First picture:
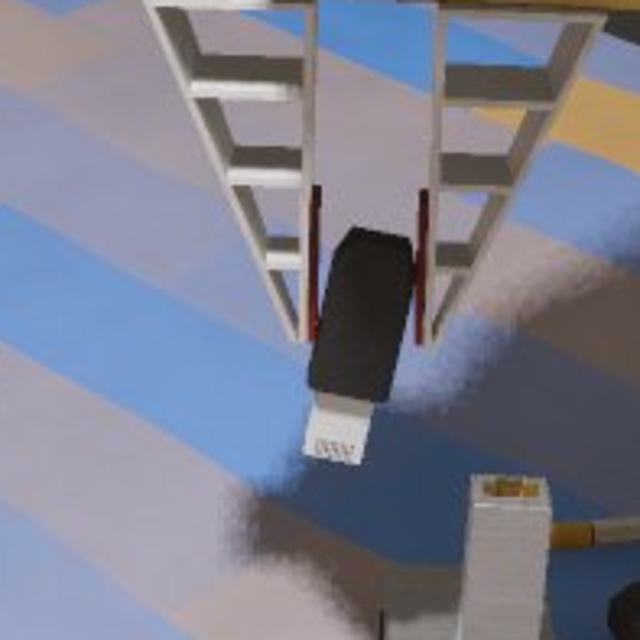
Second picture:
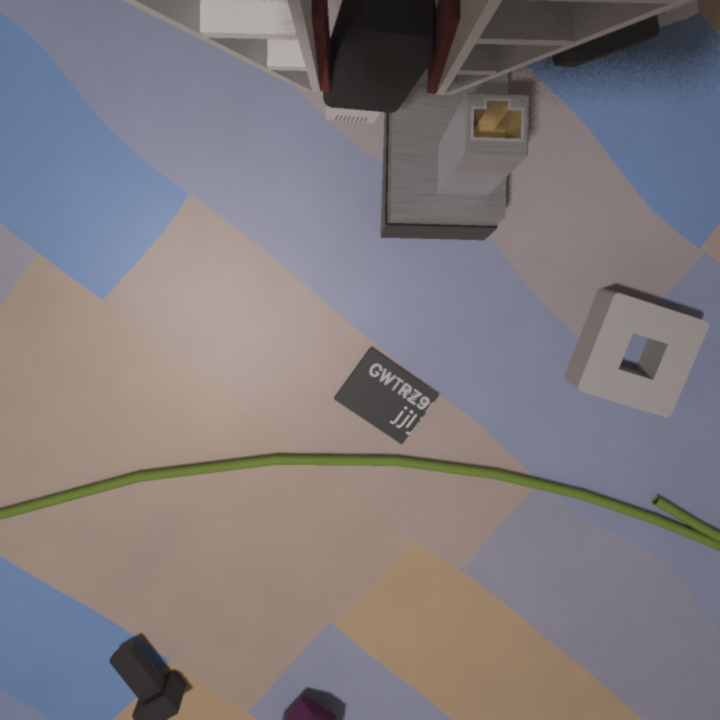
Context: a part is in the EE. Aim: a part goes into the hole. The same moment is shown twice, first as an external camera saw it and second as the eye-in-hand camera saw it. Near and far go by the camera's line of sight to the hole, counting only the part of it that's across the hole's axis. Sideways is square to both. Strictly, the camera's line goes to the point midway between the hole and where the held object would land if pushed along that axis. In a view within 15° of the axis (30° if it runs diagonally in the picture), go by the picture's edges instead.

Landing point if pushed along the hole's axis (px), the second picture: (348,116)
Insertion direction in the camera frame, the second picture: [-0.05, -0.01, 1.00]
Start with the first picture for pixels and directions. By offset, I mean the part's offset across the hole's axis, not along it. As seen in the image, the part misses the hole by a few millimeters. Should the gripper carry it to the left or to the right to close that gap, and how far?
To the right, 37.3 mm
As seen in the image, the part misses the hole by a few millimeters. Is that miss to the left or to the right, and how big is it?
To the left, 37.3 mm
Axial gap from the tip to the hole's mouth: 5.6 mm
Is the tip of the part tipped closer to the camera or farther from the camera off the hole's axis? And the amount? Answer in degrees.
0.1 degrees closer
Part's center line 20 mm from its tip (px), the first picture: (352,364)
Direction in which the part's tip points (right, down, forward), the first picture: [-0.23, 0.94, 0.27]
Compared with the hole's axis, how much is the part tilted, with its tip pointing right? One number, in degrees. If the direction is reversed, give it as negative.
-8.1
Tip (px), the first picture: (332,453)
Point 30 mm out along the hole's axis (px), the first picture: (524,354)
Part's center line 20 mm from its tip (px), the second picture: (366,74)
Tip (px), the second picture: (349,108)
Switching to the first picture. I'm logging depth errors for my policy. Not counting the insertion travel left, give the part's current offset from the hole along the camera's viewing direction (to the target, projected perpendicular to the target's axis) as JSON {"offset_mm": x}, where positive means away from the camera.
{"offset_mm": -1.1}
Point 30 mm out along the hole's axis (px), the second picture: (535,73)
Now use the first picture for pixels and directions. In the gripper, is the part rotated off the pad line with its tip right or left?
Left
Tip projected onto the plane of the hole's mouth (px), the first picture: (330,478)
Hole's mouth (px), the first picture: (511,490)
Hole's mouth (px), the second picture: (497,123)
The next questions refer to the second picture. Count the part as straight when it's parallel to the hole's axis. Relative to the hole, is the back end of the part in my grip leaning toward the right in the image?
Yes
